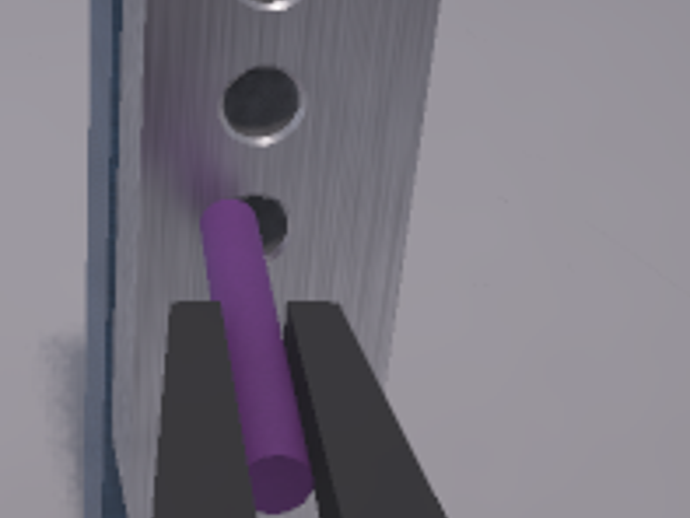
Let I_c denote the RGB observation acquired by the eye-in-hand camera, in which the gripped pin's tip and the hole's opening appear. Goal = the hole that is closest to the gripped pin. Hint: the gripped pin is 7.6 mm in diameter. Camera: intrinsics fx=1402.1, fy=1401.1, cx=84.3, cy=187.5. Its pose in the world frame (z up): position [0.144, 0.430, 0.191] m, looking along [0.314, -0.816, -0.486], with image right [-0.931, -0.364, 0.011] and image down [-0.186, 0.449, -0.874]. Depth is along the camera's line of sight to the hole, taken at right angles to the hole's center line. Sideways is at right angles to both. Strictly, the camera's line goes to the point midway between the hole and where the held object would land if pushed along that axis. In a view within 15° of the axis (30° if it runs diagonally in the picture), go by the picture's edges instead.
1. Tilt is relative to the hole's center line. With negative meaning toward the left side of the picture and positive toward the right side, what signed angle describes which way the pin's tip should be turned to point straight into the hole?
-5°

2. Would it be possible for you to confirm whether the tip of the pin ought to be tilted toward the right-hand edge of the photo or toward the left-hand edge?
It ought to be tilted toward the left-hand edge.

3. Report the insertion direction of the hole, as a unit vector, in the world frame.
[0.46, -0.89, 0.00]

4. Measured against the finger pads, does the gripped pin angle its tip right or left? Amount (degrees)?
0 degrees

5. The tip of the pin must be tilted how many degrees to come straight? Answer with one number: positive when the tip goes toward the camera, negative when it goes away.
+3°

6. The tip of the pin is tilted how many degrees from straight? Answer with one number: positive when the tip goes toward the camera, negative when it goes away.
-3°

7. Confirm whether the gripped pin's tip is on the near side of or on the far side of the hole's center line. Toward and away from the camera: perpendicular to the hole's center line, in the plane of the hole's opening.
near side

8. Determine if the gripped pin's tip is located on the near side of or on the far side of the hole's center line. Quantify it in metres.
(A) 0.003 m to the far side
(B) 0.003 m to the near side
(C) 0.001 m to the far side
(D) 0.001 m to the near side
B

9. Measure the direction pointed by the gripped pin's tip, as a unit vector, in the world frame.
[0.36, -0.93, -0.01]

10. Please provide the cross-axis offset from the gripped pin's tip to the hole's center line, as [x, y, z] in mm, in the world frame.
[-3.1, -1.6, -1.6]
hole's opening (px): (252, 231)
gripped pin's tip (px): (228, 224)
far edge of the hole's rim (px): (263, 259)
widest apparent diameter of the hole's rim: 75 px
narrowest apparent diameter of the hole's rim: 62 px
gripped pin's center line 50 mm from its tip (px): (273, 473)
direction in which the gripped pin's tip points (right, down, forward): [0.00, -0.48, 0.88]

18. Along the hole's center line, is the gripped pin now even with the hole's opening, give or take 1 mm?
yes
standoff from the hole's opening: 0.001 m
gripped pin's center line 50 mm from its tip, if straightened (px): (325, 475)
